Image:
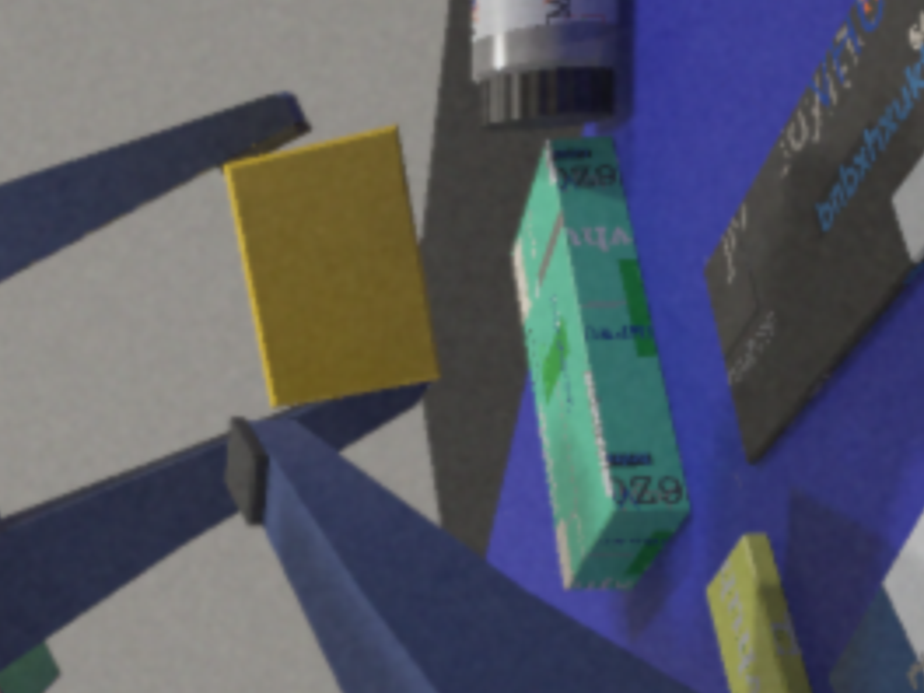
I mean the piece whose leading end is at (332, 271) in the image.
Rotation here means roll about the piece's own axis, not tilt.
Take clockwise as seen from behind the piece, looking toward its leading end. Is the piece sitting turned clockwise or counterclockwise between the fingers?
counterclockwise
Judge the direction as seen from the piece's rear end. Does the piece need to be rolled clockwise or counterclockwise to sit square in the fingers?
clockwise
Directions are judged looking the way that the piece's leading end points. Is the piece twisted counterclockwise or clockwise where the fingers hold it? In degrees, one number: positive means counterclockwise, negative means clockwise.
+14.1
